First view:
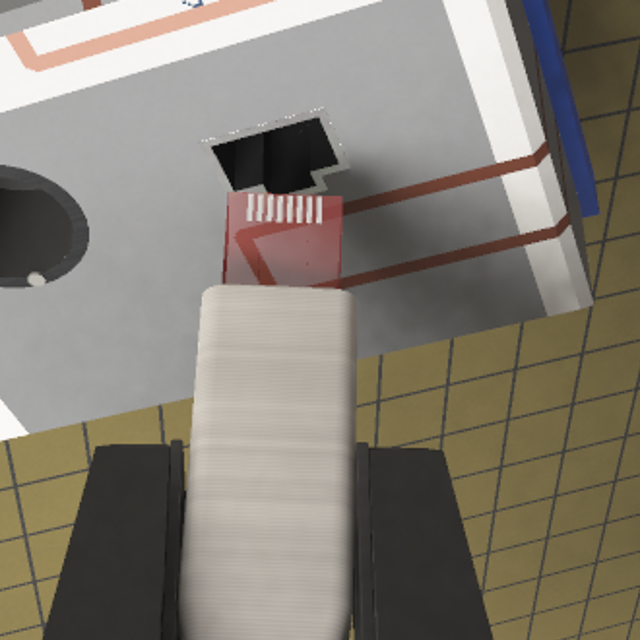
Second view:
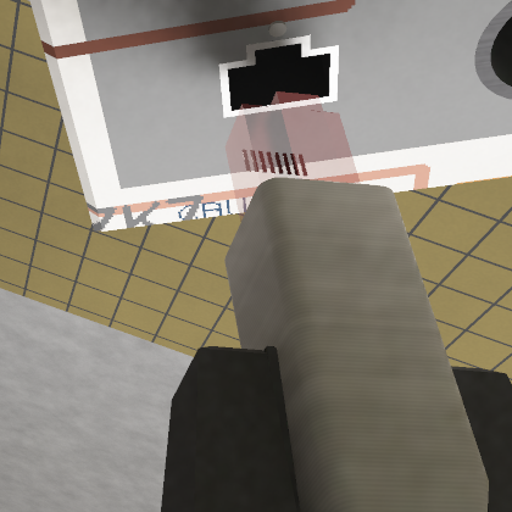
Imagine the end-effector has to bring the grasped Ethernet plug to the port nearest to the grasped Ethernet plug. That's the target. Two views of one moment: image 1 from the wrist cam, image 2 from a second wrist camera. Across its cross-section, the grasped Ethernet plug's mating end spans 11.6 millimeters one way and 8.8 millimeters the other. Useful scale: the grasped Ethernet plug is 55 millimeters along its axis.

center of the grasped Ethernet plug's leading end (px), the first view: (284, 214)
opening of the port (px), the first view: (275, 155)
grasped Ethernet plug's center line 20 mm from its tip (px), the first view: (277, 371)
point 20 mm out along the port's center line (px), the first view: (274, 297)
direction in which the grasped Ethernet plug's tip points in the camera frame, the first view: [0.05, -0.86, 0.50]
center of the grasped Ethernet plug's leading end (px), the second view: (280, 128)
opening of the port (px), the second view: (279, 82)
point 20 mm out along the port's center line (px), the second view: (301, 210)
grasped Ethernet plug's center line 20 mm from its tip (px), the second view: (314, 261)
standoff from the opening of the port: 8.2 mm
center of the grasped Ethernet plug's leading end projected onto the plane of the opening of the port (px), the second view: (272, 79)
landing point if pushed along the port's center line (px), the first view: (284, 158)
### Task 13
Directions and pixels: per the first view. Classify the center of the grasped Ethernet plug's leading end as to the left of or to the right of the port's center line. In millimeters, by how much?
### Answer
right, 1.0 mm
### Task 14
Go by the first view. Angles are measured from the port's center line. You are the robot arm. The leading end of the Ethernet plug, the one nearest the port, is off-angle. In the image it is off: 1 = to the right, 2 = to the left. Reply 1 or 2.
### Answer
1
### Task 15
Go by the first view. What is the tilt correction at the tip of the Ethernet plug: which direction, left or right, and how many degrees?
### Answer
Left, 2.1°
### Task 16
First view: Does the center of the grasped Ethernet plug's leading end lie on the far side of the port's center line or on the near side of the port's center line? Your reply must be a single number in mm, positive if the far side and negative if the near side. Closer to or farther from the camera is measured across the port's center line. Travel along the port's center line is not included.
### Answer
0.4
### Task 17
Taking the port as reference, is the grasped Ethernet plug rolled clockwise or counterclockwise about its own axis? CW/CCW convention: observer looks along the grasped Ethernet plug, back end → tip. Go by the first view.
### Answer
clockwise
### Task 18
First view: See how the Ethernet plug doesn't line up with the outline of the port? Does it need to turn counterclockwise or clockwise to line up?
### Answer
counterclockwise
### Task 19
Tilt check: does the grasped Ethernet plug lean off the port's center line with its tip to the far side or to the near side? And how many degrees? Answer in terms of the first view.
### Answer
near side, 2.8 deg
